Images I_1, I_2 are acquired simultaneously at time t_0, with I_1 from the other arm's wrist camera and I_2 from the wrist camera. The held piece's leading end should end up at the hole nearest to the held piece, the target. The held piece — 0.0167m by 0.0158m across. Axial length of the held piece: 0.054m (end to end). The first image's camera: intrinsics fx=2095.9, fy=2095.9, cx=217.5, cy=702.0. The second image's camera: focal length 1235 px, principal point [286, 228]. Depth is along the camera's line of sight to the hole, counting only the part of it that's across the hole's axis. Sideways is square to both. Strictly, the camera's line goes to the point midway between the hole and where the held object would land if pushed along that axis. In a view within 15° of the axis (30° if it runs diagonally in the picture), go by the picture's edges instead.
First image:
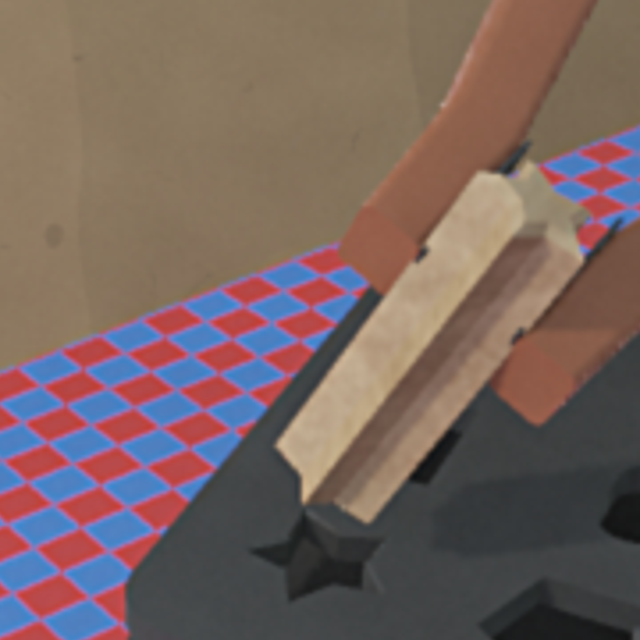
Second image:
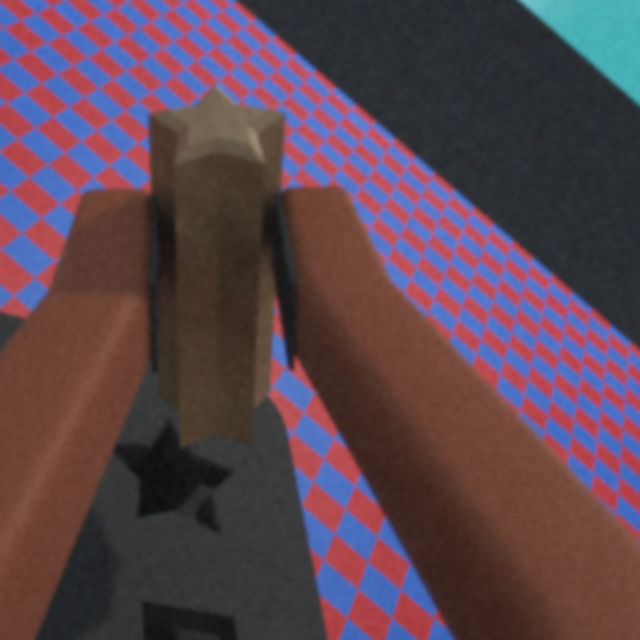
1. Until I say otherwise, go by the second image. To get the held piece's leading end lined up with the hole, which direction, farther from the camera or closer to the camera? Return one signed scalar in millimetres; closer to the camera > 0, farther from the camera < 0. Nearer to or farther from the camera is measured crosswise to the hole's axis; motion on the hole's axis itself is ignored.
+0.9
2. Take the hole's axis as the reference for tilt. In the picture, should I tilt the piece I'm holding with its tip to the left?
Yes
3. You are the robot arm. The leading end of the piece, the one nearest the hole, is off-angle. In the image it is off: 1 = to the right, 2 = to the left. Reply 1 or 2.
1
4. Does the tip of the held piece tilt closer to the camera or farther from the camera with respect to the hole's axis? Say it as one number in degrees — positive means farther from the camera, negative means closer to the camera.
+16
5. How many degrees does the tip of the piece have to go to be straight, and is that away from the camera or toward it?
16°, toward the camera
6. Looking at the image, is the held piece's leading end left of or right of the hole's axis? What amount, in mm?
left, 0.5 mm
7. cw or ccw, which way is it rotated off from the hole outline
cw
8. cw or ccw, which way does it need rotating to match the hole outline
ccw
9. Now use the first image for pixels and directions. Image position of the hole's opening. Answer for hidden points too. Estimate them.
[322, 556]
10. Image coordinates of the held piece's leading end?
[326, 480]
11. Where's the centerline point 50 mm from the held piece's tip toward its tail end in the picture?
[525, 226]
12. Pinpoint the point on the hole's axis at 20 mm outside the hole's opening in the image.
[332, 440]
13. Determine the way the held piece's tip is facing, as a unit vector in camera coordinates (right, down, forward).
[-0.45, 0.54, 0.71]
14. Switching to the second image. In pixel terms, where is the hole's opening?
[174, 476]
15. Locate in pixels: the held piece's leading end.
[214, 413]
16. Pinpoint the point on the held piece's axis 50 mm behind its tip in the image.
[217, 146]
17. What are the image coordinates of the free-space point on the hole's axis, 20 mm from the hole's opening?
[234, 392]
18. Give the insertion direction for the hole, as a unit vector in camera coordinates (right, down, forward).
[-0.48, 0.71, 0.52]
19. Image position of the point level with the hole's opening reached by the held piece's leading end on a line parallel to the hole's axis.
[174, 470]
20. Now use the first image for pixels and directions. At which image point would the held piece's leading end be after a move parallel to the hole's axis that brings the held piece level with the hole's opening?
[319, 560]
